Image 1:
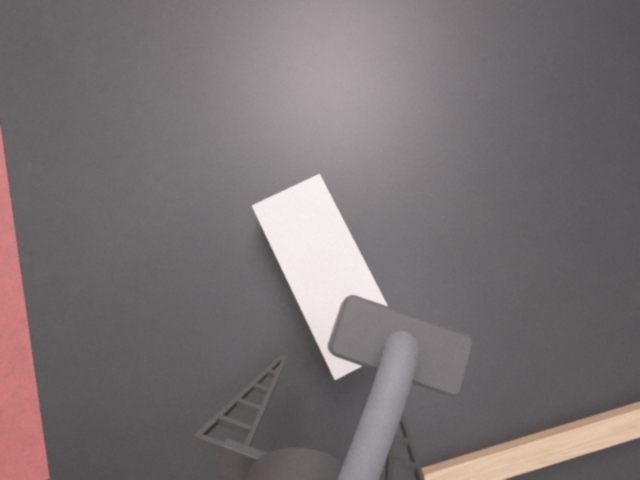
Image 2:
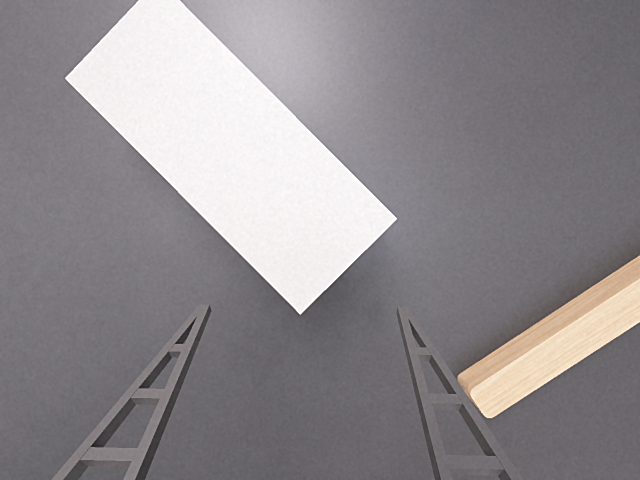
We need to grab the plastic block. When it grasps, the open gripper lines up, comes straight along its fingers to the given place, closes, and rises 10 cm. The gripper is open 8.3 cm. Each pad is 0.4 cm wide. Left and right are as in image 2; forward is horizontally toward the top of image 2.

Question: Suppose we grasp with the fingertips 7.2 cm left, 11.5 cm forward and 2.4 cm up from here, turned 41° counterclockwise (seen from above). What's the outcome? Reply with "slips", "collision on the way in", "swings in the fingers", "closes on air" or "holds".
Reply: closes on air
